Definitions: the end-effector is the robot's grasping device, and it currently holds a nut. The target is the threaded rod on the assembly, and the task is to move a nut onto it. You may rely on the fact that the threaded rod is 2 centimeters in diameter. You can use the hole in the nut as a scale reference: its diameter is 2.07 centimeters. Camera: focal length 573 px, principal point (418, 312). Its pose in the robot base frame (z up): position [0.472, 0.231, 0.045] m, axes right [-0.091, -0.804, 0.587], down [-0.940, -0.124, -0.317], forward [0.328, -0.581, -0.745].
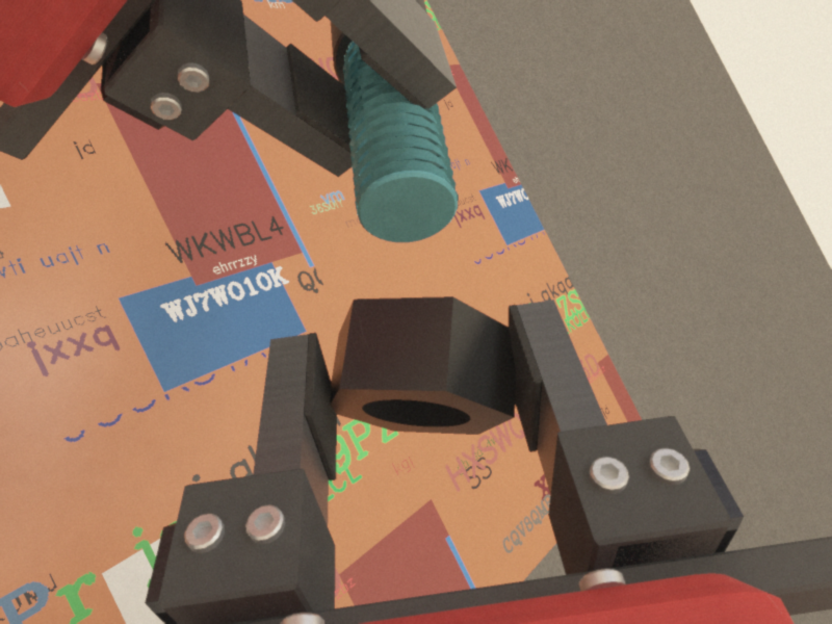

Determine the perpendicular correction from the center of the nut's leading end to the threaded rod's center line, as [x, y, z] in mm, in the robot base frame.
[4.0, 10.8, 13.4]
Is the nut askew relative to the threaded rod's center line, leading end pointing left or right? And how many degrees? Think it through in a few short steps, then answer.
Leading end at (424, 331)
10 mm back along its center line: (419, 378)
If it were straight, that would be at (431, 375)
The difference has a component of 11.8 px left
At about 5.18 px/mm, that's 11.8 / 5.18 = 2.3 mm
Its rear end leans asin(2.3 / 10) = 13° that way, so its leading end points right
Final answer: 13 deg right
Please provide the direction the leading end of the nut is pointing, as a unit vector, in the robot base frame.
[0.98, -0.19, 0.05]
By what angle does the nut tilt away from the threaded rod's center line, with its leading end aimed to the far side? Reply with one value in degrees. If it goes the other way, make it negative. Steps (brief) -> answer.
Leading end at (424, 331)
10 mm back along its center line: (419, 378)
If it were straight, that would be at (431, 375)
The difference has a component of 3.1 px to the far side
At about 2.26 px/mm, that's 3.1 / 2.26 = 1.4 mm
Its rear end leans asin(1.4 / 10) = 8° that way, so its leading end points to the near side
Final answer: -8
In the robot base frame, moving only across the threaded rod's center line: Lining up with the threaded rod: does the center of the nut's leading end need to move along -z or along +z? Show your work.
Move right ≈ 0.3 mm, along [0.05, -0.77, 0.63]
Move to the far side ≈ -17.7 mm, along [-0.23, -0.63, -0.75]
z: 0.3 × 0.63 + -17.7 × -0.75 = 13.5 mm
Final answer: +z
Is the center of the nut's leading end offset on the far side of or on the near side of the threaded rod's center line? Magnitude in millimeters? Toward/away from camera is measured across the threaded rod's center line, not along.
17.7 mm to the far side
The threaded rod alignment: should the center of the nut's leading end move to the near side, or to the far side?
near side
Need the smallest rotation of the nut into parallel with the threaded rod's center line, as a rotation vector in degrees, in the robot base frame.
[3, 14, 5]
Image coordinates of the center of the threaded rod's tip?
(408, 212)
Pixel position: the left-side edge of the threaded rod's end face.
(361, 219)
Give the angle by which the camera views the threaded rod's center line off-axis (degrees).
48
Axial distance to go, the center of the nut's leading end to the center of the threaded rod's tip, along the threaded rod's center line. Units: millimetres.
16.1 mm
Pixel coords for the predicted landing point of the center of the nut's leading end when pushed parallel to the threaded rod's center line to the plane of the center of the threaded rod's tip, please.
(414, 267)
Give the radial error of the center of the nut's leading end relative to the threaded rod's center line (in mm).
17.7
